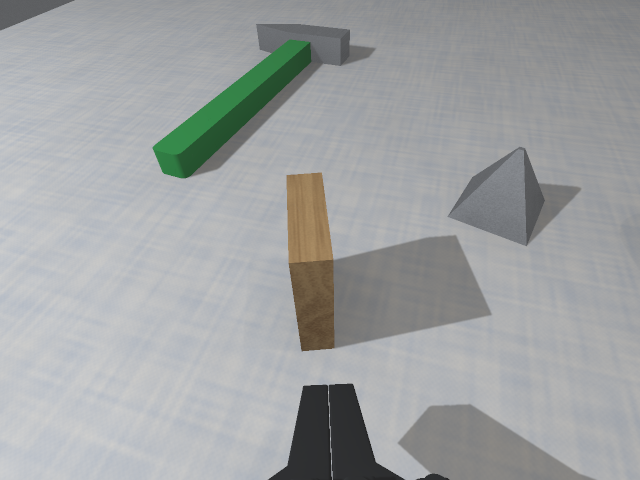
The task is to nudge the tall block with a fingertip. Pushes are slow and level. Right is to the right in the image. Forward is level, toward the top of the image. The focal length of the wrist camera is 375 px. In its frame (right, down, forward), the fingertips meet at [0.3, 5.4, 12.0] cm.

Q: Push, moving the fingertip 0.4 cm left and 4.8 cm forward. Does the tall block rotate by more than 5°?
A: No.

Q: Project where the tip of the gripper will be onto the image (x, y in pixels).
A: [318, 286]
